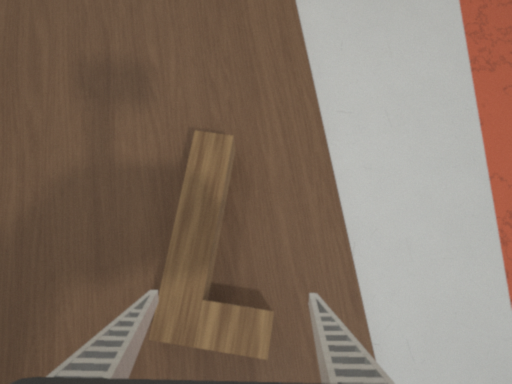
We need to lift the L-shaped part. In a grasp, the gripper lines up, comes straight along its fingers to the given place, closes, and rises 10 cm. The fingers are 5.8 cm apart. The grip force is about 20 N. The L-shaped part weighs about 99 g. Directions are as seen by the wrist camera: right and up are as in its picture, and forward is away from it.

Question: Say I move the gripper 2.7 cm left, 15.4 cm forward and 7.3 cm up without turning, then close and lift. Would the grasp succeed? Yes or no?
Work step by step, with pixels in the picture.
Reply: Open fingertips: (174, 150) and (247, 151)
Their height above the table: 1.3 cm
Way in: clear.
The fingers overlap it by 2.0 cm from their tips.
Width at the pads: 3.1 cm
Once gripped, the pads press on it about 5° from head-on.
Weight: about 99 g
Center of mass: (206, 255)
The pads can hold that.
Answer: Yes
